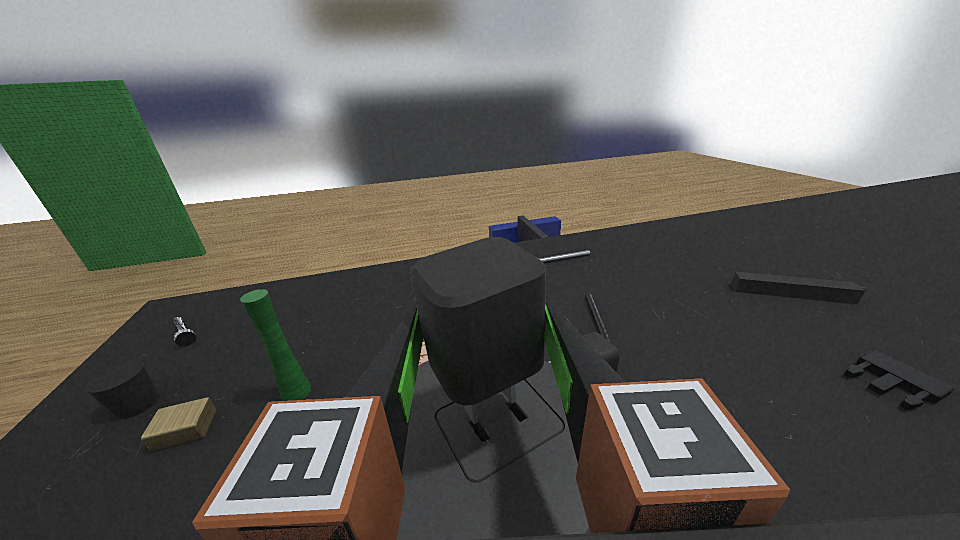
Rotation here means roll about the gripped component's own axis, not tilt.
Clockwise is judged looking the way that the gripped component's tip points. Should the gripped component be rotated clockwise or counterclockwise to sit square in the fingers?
Clockwise
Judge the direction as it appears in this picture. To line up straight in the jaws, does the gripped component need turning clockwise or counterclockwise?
Clockwise
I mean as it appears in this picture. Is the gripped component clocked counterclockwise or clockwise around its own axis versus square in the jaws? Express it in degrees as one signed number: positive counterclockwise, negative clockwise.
27
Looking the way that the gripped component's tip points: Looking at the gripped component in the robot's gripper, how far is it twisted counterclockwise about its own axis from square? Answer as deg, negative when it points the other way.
27
